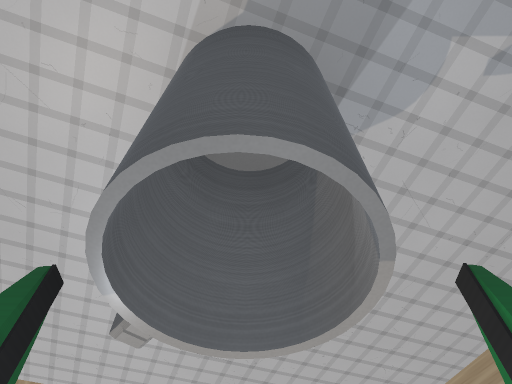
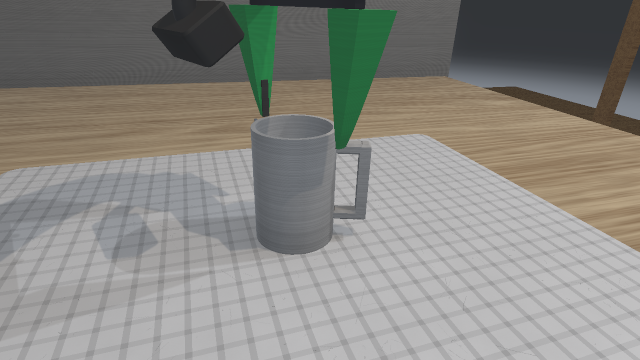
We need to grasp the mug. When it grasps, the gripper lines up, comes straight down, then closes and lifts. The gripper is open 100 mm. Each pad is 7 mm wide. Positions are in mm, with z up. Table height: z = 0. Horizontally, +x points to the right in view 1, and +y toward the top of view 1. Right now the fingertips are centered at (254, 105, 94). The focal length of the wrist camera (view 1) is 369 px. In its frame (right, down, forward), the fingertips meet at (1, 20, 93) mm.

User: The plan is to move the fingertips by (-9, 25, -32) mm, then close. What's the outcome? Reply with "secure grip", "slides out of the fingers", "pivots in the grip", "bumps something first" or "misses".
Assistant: secure grip

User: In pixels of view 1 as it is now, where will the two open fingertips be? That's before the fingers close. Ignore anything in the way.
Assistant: (52, 129) and (404, 128)

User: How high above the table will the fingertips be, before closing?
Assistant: 62 mm
